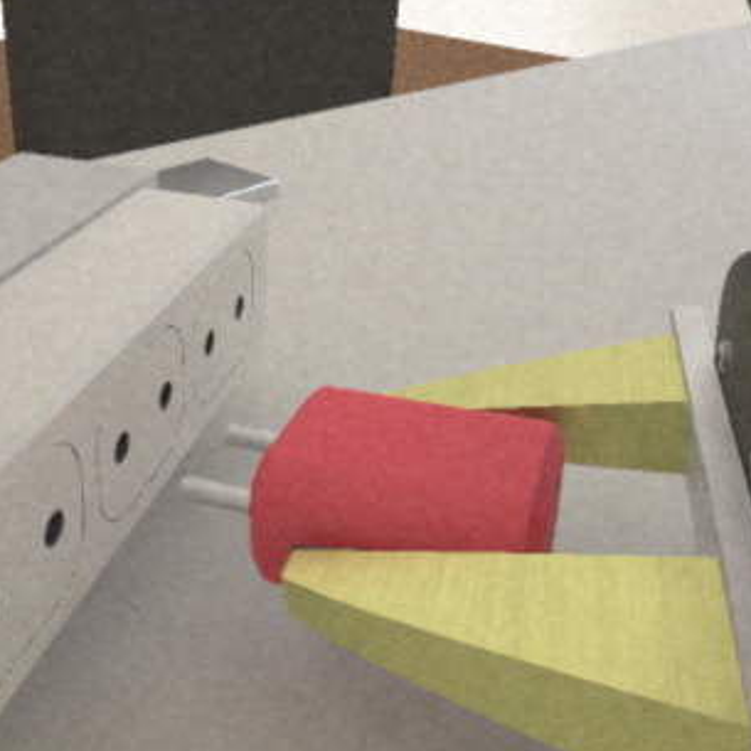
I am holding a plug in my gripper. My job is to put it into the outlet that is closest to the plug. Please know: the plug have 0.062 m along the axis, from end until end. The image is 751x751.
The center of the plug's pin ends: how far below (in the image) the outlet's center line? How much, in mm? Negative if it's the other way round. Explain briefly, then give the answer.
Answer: Tip at (206, 459), outlet at (144, 420)
Gap along the axis ≈ 12.6 mm
Pushed straight in, it lands at (144, 445)
Its miss has a component of 24.8 px down in the image
Scale that way ≈ 5.38 px/mm
Offset = 24.8 / 5.38 = 4.6 mm
=> +4.6

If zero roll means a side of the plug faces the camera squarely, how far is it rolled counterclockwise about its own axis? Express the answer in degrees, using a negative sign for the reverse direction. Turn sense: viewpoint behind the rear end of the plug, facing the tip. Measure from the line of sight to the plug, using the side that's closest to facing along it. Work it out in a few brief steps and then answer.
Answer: Across its tip, its midline runs from (205, 449) to (206, 468)
Square to the camera, that would run from (208, 448) to (203, 470)
So it's rolled about 36° counterclockwise
=> +36

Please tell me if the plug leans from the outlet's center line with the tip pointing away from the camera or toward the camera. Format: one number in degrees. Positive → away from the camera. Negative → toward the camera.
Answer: +6

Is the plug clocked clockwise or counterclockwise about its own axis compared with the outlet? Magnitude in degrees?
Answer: 2° clockwise

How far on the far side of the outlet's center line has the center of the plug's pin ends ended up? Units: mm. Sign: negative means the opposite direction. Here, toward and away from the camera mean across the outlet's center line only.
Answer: +2.6

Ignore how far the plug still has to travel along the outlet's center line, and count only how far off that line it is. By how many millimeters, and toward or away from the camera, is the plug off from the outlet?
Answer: 2.6 mm away from the camera.
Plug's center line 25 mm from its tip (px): (333, 485)
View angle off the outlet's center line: 68°
